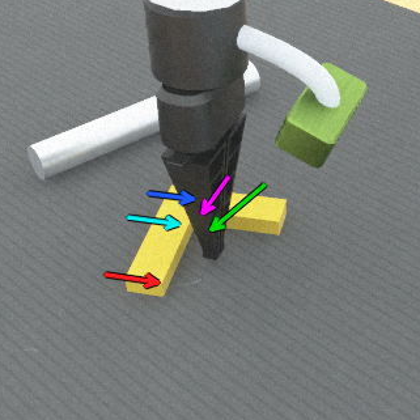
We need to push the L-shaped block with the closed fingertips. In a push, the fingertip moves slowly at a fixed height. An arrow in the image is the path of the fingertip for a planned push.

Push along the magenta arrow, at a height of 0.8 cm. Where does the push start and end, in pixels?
From (227, 177) to (203, 212)

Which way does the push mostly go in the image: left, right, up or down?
down

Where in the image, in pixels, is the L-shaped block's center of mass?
(195, 227)

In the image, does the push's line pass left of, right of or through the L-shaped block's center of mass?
Through it

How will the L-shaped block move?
It slides along with almost no turn.
